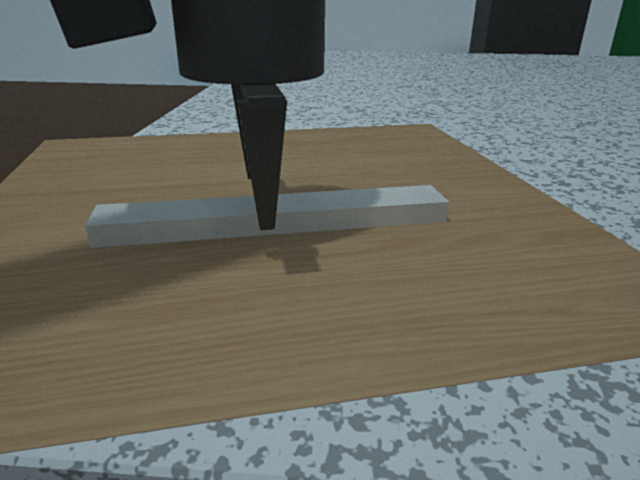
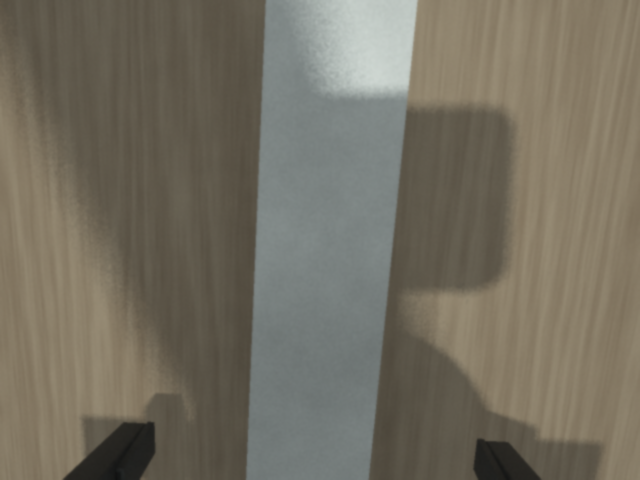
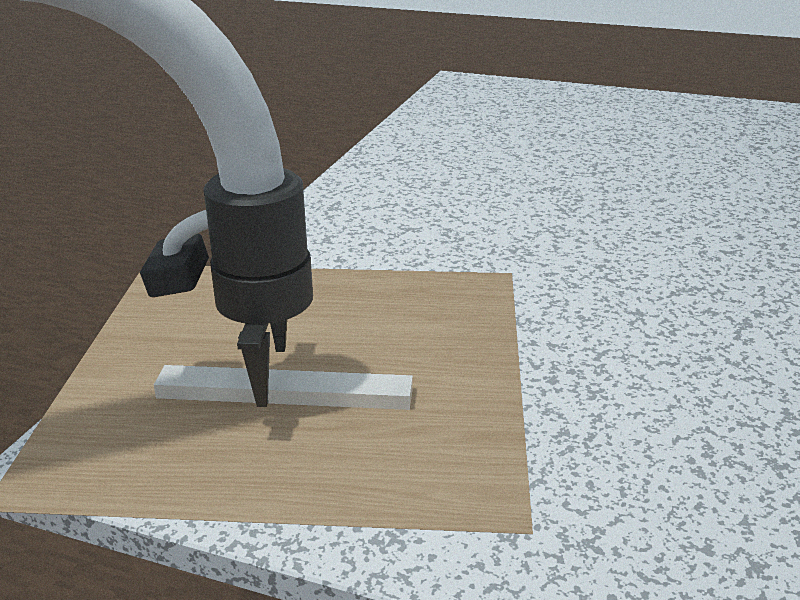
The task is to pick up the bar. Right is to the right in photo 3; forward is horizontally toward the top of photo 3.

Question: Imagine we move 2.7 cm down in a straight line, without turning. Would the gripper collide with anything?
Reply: Yes
